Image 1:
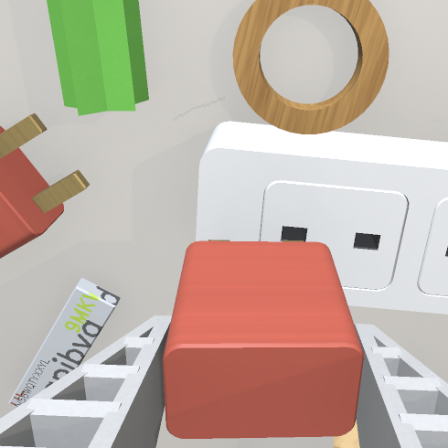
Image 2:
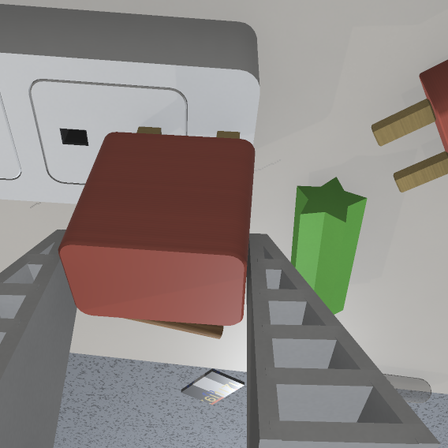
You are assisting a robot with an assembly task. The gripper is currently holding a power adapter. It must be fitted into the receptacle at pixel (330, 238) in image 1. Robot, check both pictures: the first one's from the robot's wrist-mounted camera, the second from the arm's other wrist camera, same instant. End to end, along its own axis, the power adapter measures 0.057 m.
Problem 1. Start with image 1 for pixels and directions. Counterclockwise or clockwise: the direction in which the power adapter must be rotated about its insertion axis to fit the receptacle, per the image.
clockwise
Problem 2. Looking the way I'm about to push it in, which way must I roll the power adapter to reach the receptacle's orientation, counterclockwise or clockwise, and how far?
Clockwise, 3.2°.
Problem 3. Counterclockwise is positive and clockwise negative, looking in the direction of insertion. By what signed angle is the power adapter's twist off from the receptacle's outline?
+3.2°
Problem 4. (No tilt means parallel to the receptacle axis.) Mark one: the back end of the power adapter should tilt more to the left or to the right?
left
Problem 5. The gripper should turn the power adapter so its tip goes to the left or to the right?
So the tip goes to the right.
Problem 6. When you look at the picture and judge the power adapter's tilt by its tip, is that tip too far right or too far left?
The tip is too far left.
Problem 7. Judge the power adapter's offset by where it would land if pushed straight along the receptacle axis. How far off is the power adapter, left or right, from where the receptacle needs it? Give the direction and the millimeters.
22.4 mm left
